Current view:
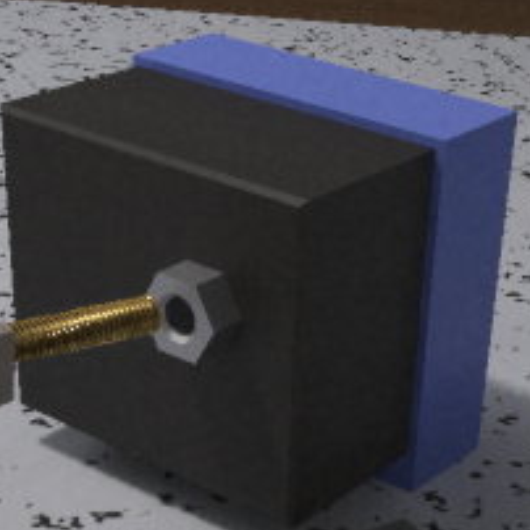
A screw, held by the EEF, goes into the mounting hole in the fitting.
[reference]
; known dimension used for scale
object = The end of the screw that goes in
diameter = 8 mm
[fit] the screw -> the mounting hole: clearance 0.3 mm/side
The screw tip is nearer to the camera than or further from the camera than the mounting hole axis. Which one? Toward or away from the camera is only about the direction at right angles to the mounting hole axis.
Nearer
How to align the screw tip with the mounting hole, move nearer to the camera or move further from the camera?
Further
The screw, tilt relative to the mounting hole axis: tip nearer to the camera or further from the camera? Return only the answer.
Nearer
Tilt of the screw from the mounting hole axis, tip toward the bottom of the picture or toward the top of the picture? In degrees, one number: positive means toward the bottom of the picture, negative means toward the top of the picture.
10
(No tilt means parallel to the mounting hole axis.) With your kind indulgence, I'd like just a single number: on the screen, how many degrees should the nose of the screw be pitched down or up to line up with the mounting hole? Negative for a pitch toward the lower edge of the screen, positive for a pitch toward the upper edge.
+10°
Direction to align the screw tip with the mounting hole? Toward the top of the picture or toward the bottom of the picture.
Down
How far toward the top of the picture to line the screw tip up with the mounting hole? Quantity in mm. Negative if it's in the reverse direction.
-3.0
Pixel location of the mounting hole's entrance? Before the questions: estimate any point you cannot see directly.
[176, 318]
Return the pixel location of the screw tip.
[151, 314]
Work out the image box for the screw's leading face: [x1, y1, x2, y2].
[140, 295, 161, 332]
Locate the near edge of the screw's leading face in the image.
[160, 309]
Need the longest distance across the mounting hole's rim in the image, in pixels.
42
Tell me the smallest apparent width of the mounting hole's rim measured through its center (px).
28
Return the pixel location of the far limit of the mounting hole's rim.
[163, 324]
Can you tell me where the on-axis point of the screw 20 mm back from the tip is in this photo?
[66, 331]
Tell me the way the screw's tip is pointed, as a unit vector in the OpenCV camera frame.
[0.75, -0.25, 0.61]
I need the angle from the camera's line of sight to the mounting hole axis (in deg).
48
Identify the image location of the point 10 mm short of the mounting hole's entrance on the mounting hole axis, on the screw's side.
[143, 333]
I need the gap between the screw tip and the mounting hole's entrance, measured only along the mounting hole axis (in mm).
7.6
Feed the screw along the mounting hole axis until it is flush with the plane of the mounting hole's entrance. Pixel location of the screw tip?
[176, 302]
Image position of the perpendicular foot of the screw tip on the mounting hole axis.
[151, 330]
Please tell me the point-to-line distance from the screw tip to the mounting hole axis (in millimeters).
3.6
